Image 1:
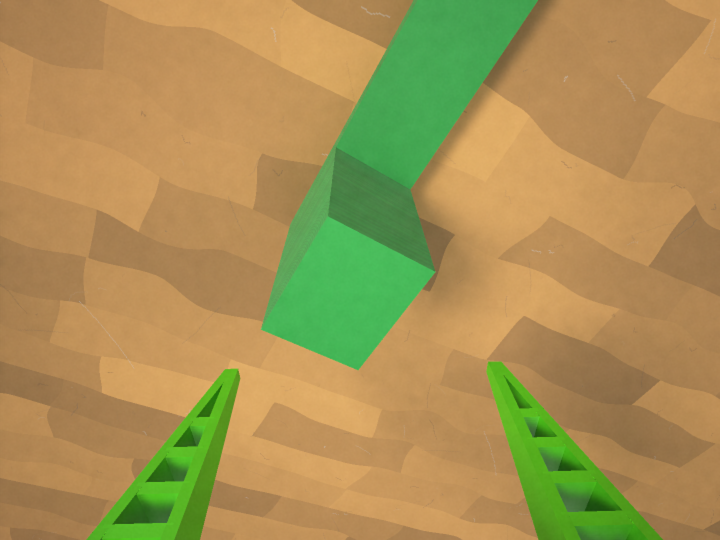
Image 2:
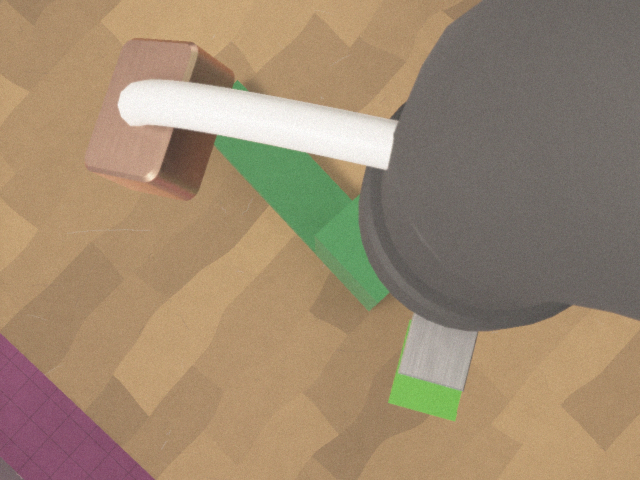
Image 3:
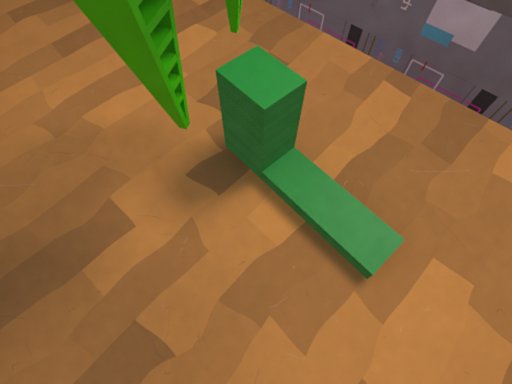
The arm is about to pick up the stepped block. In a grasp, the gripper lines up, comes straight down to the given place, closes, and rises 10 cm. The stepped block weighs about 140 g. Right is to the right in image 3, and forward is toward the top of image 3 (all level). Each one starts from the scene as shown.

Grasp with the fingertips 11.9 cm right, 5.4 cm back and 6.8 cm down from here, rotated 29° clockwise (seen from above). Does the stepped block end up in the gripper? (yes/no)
no

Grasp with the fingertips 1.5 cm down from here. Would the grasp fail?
Yes.

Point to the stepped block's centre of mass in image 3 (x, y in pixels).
(277, 141)

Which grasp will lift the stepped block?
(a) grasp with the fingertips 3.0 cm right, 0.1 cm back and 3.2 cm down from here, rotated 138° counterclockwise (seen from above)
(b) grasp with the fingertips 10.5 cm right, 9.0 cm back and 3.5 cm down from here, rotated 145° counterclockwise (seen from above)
(a)

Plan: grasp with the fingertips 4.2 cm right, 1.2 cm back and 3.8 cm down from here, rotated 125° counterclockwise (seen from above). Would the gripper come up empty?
No.

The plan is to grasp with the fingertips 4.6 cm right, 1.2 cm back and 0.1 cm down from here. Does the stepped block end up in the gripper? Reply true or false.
false
